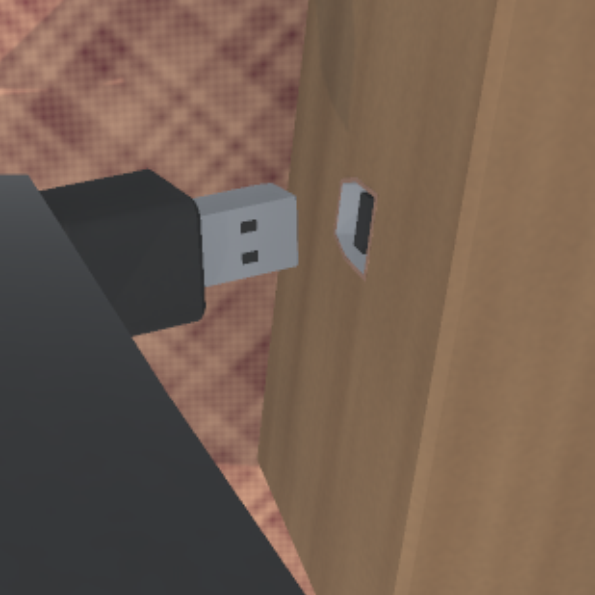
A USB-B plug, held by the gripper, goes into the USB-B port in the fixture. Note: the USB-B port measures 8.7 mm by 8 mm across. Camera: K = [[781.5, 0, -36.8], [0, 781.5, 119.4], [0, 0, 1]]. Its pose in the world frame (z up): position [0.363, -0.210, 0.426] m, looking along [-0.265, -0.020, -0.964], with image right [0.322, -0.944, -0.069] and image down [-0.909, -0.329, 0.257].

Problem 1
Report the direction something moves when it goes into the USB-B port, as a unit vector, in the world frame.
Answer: [0.32, -0.95, 0.00]

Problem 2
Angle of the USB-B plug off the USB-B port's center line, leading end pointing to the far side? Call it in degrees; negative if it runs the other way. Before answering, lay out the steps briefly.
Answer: If it were straight, the USB-B plug would be seen about 72° from end-on
It's seen about 61° from end-on
Its back end leans 72 - 61 = 11° to the near side, so its leading end points to the far side
=> 11

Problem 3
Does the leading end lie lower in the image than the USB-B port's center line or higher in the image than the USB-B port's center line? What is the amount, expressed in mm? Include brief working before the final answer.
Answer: Leading end at [278, 218], USB-B port at [353, 222]
Gap along the axis ≈ 8.1 mm
Pushed straight in, it lands at [354, 220]
Its miss has a component of 1.7 px toward the top of the picture
Scale that way ≈ 9.26 px/mm
Offset = 1.7 / 9.26 = 0.2 mm
=> higher, 0.2 mm

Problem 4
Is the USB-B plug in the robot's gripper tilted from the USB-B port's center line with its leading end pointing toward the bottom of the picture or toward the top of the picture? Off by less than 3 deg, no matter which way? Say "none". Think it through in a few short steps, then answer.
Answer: Leading end at [278, 218]
20 mm back along its center line: [106, 256]
If it were straight, that would be at [94, 213]
The difference has a component of 41.2 px toward the bottom of the picture
At about 9.32 px/mm, that's 41.2 / 9.32 = 4.4 mm
Its back end leans asin(4.4 / 20) = 13° that way, so its leading end points toward the top of the picture
=> up

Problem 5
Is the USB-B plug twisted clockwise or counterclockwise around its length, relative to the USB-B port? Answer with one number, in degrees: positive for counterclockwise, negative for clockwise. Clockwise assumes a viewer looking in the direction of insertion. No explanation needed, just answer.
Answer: 0

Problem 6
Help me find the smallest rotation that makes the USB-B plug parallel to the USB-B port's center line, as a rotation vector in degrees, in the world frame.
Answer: [-15, -5, -8]

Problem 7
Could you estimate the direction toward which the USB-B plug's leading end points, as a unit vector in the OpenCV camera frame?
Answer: [0.97, -0.18, 0.16]

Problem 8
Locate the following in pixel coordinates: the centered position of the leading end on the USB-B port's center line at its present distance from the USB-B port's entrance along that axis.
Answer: [277, 220]
